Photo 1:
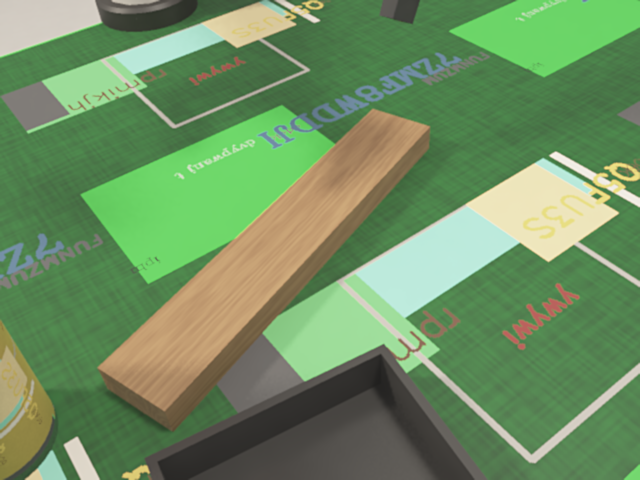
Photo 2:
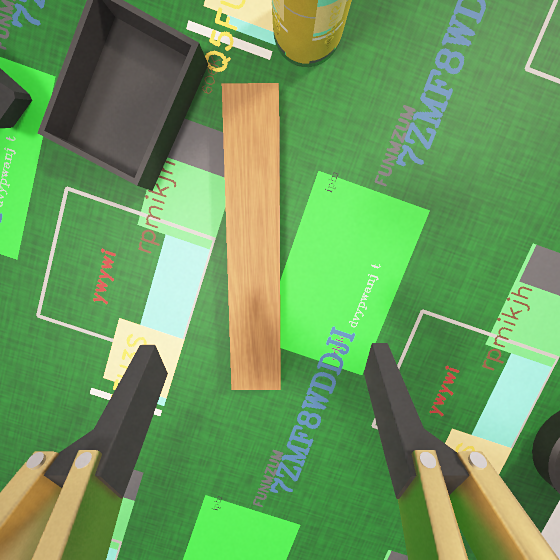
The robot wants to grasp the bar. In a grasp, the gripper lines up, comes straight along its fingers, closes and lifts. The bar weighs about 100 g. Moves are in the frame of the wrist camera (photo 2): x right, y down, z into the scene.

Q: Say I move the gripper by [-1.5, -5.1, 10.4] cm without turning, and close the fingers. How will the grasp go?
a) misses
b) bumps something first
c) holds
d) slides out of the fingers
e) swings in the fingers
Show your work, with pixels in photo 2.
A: Open fingertips: [194, 263] and [310, 262]
Their height above the table: 1.3 cm
Way in: clear.
The fingers overlap it by 1.1 cm from their tips.
Width at the pads: 4.1 cm
Once gripped, the pads press on it head-on.
Weight: about 100 g
Center of mass: [254, 247]
The pads can hold that.
Answer: c
